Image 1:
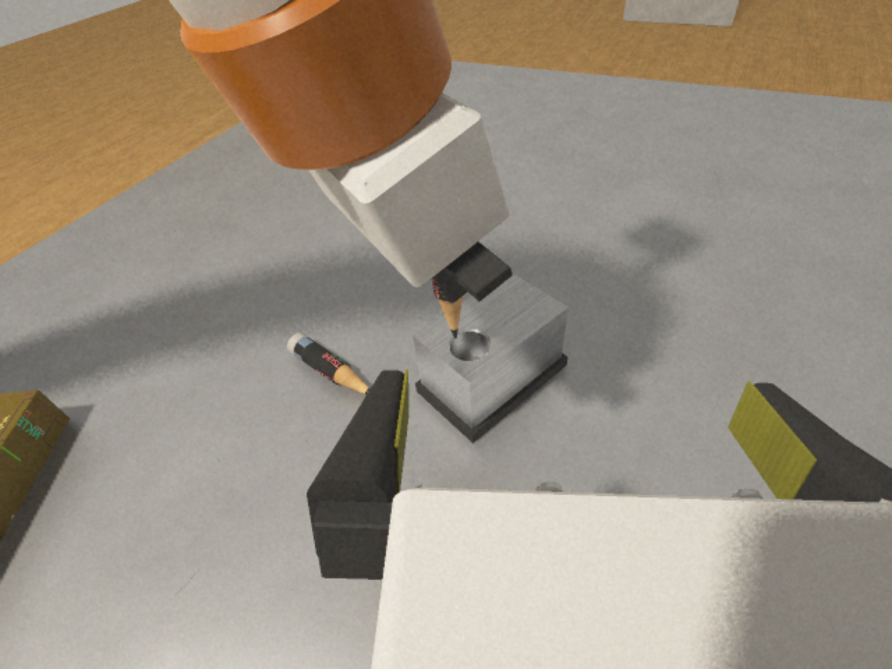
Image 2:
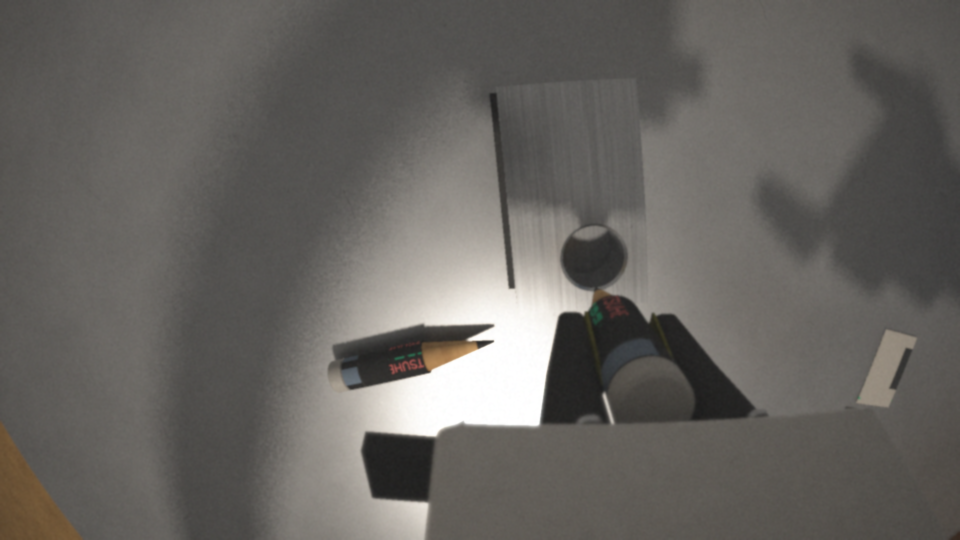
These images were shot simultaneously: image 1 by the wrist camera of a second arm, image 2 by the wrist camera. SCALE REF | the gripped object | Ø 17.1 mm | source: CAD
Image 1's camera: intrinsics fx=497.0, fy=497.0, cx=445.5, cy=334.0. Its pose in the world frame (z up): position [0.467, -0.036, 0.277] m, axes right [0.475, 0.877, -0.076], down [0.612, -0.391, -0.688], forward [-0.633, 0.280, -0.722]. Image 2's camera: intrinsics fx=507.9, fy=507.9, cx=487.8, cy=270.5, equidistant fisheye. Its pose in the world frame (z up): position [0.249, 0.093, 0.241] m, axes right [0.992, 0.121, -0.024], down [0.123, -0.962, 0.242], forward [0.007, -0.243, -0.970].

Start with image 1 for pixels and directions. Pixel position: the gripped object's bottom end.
[455, 337]

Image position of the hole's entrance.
[469, 344]

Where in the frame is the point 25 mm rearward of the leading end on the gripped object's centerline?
[451, 305]

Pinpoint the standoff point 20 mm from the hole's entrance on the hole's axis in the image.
[468, 321]

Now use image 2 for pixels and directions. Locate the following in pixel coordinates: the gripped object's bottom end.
[596, 289]

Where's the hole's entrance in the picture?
[594, 258]

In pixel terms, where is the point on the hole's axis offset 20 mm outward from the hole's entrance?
[604, 270]

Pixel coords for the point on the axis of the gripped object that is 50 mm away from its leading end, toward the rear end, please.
[622, 341]

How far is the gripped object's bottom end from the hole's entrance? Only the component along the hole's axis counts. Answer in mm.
11 mm

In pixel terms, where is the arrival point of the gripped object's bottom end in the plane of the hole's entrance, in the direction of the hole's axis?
[591, 281]

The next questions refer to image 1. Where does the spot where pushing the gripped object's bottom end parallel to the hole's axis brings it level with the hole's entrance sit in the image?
[456, 351]

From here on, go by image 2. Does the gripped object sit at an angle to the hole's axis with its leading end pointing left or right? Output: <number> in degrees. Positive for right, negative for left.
2

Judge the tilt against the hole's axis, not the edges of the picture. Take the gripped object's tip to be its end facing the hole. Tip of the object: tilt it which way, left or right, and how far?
2° to the left

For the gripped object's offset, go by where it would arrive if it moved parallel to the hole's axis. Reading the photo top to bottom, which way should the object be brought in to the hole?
Toward the top

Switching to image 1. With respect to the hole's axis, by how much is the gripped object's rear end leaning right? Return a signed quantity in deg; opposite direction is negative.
-1

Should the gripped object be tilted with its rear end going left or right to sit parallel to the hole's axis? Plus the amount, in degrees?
right, 1°
